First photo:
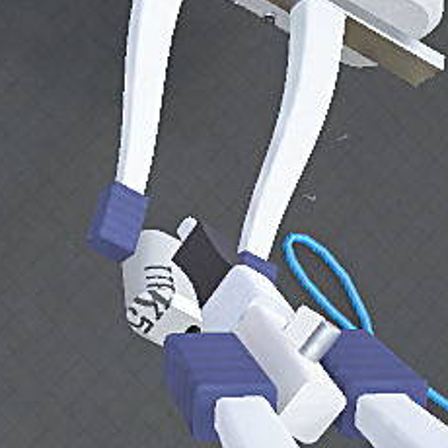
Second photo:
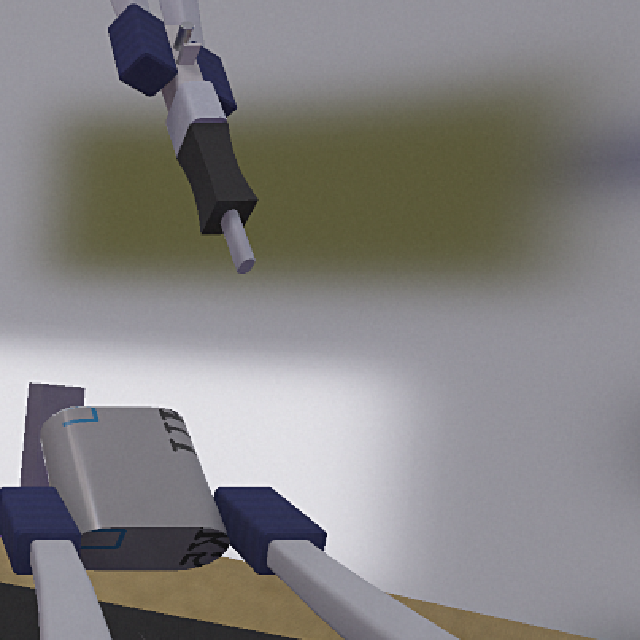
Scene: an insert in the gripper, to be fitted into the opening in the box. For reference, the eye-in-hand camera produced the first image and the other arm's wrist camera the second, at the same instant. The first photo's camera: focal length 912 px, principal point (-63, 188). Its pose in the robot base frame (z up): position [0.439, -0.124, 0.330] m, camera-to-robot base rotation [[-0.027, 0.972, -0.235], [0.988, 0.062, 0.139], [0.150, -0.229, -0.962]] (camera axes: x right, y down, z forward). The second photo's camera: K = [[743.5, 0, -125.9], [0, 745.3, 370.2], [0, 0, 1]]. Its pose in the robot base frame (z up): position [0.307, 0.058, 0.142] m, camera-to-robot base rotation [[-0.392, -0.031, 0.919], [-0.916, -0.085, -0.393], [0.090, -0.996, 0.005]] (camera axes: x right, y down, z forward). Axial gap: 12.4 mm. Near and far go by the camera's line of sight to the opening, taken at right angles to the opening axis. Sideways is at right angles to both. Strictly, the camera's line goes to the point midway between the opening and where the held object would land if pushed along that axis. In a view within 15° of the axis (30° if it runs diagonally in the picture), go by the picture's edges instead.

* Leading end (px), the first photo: (186, 226)
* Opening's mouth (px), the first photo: (191, 333)
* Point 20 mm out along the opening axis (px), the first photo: (203, 393)
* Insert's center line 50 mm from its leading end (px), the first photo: (269, 351)
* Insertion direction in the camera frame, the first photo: [0.12, -0.47, 0.87]
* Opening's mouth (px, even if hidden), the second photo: (104, 420)
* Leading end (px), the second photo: (246, 266)
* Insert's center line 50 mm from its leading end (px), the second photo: (182, 86)
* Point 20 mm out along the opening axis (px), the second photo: (83, 347)
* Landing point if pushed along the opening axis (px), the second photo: (272, 312)
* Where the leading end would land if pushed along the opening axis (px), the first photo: (179, 196)

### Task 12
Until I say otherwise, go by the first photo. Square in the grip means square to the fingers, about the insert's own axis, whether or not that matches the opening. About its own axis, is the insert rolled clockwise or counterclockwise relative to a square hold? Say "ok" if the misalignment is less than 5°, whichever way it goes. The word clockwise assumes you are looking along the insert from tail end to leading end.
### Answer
Clockwise

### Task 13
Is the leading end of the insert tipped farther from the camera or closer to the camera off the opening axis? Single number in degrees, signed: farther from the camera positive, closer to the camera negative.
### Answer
8.3

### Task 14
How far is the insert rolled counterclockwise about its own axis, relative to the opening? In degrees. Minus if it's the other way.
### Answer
-1.8

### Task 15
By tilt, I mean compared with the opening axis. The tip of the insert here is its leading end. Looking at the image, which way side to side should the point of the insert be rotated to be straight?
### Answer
Right

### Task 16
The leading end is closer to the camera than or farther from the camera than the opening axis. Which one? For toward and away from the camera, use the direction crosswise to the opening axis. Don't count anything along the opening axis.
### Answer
Closer

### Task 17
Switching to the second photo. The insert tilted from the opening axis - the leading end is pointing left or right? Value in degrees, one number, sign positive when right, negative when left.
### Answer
-5.7

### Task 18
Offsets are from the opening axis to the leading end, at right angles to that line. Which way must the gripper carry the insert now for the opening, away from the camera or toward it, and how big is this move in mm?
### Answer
Away from the camera, 12.6 mm.

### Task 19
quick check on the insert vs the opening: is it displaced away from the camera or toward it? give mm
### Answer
toward the camera, 12.6 mm
